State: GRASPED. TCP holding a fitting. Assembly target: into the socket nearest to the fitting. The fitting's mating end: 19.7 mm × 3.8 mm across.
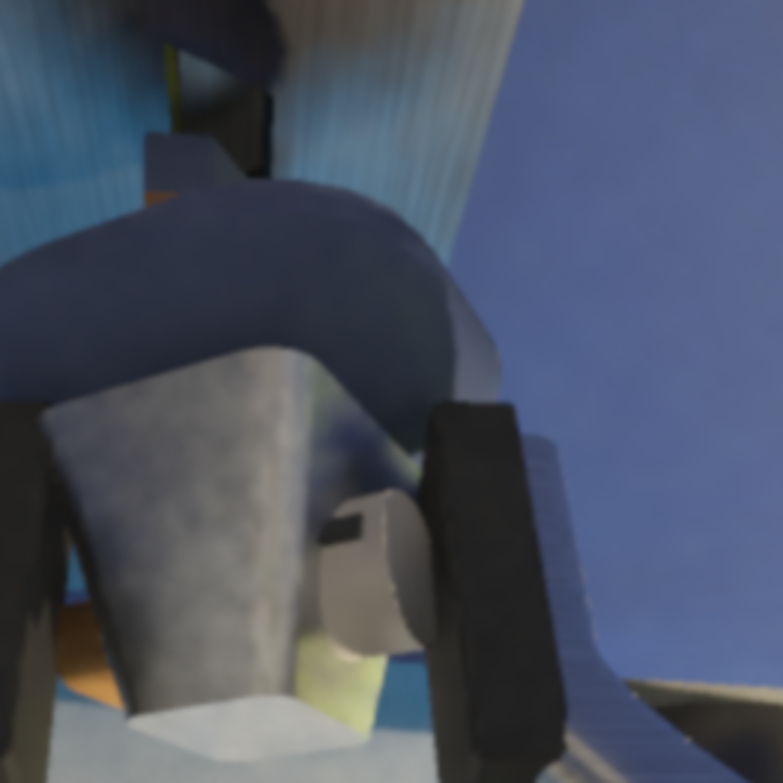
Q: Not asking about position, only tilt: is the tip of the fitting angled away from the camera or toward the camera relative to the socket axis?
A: away
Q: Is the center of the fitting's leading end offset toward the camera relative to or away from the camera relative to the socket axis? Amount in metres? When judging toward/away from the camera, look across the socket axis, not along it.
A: 0.000 m
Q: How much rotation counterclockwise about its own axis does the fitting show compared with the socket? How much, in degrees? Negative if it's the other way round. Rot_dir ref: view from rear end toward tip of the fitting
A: +27
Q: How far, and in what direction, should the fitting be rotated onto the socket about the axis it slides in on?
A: 27 degrees clockwise
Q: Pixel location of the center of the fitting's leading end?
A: (232, 194)
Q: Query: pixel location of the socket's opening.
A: (223, 162)
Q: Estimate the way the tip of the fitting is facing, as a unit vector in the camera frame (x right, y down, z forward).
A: [-0.03, -0.92, 0.40]
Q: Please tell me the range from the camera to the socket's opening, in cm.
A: 10.2 cm
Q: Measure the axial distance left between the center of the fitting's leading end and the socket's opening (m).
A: 0.003 m
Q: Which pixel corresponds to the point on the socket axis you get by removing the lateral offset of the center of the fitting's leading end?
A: (223, 191)
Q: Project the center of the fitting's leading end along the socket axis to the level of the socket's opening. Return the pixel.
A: (232, 166)
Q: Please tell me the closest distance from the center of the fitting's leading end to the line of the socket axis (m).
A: 0.001 m
